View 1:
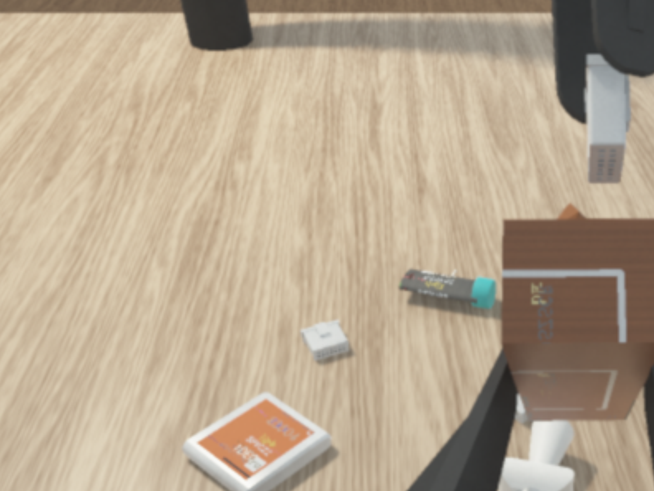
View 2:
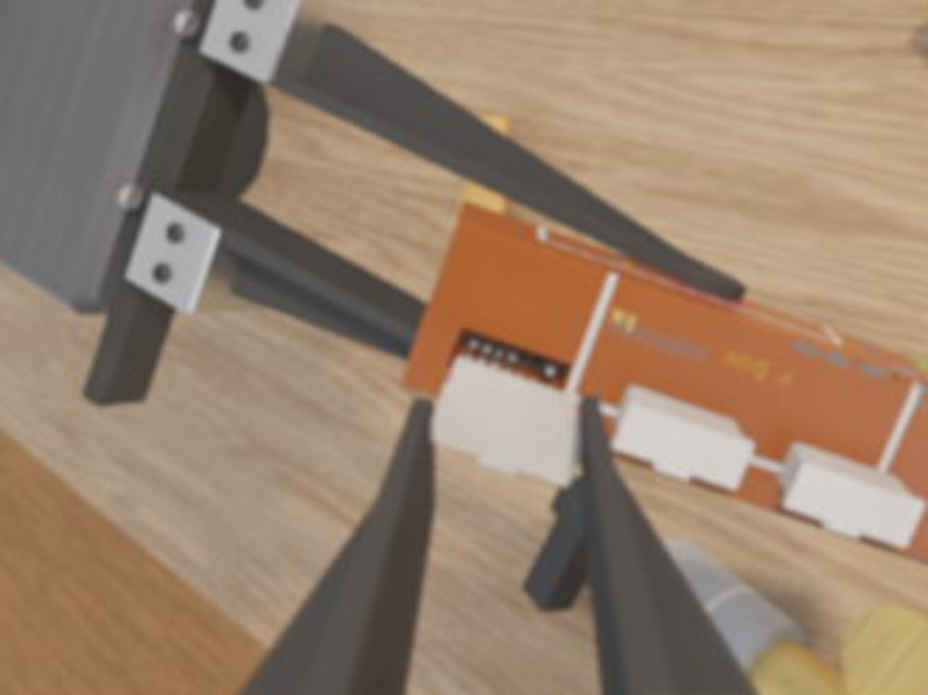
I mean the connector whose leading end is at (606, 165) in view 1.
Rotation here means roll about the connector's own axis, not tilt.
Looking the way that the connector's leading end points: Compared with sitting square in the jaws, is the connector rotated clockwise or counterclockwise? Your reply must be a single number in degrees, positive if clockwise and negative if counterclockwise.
21
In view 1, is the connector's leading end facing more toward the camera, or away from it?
Toward
